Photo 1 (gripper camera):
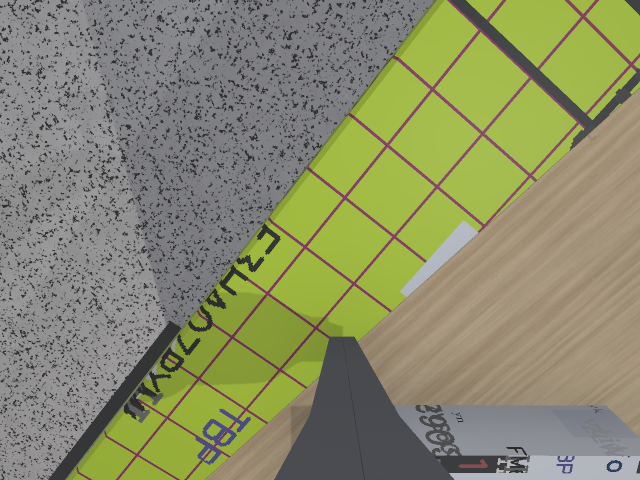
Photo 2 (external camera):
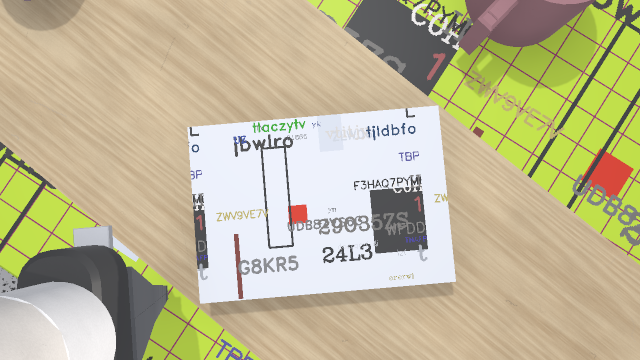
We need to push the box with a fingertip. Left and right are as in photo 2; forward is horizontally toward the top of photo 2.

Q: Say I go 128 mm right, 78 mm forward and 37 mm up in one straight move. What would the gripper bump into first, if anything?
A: The box
